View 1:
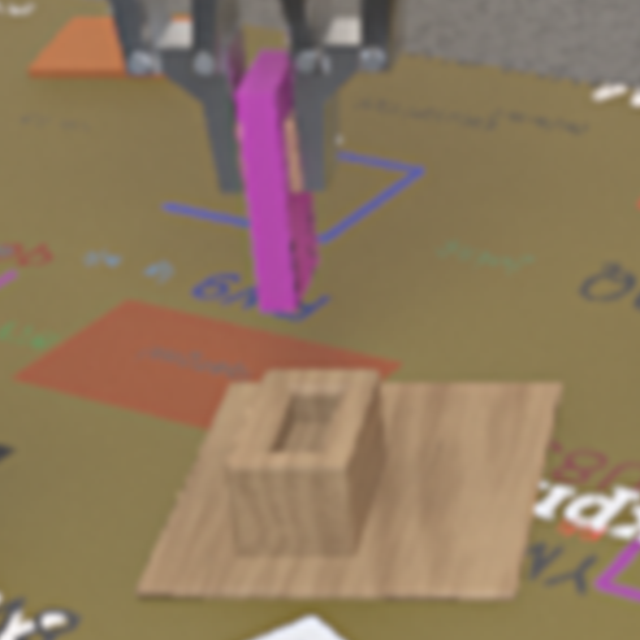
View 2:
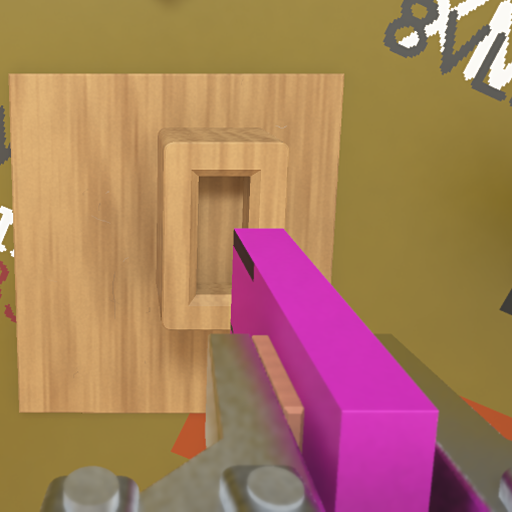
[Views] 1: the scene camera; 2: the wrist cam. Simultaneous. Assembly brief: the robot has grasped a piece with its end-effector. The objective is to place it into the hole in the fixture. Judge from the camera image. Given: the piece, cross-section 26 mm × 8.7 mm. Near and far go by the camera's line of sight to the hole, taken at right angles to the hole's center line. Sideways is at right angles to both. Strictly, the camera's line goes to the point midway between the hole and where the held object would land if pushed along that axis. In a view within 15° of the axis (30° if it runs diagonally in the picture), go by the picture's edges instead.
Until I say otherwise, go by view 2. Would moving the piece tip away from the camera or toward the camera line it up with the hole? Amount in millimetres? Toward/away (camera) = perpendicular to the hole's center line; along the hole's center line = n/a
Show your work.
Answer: View 2: tip at (255, 297), hole at (224, 239)
View 1: tip at (290, 286), hole at (304, 416)
Let g be the gap along the axis, d the offset away from view 2's camera, and s the offset to the right in view 2
s ≈ 0.3 mm
In view 2 it looks 11.7 mm out along the axis: 0.35 g + 0.94 d = 11.7
In view 1 it looks 30.3 mm out along the axis: 0.87 g + 0.47 d - 0.11 s = 30.3
Solving: g = 35.2 mm, d = -0.7 mm
So: 0.7 mm away
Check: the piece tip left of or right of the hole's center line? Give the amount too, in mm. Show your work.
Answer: Tip at (255, 297), hole at (224, 239)
Gap along the axis ≈ 35.1 mm
Pushed straight in, it lands at (224, 236)
Its miss has a component of 1.4 px right
Scale that way ≈ 4.26 px/mm
Offset = 1.4 / 4.26 = 0.3 mm
So: 0.3 mm right
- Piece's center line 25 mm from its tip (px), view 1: (279, 188)
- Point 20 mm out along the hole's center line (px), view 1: (296, 342)
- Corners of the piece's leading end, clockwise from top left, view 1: (283, 261), (319, 261), (297, 312), (260, 312)
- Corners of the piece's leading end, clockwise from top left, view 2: (233, 228), (283, 228), (276, 364), (229, 364)
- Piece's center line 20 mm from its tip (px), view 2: (284, 353)
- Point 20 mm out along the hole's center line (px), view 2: (239, 270)
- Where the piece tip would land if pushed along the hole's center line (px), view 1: (304, 418)
